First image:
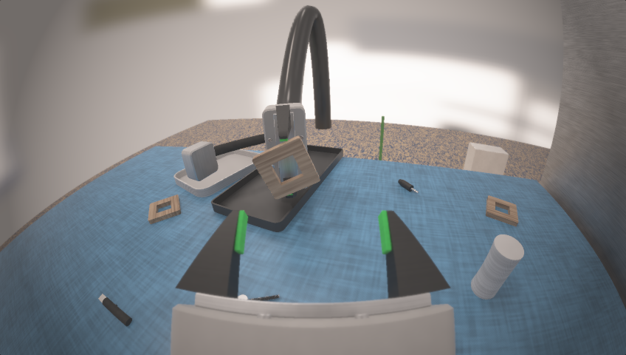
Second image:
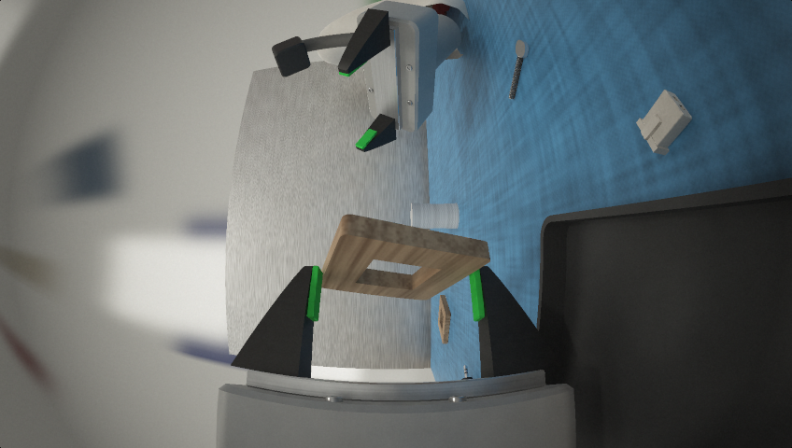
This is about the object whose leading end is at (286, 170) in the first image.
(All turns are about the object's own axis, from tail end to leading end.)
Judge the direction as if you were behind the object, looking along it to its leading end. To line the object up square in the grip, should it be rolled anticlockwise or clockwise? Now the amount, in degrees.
21.1° anticlockwise
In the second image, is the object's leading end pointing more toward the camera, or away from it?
Away
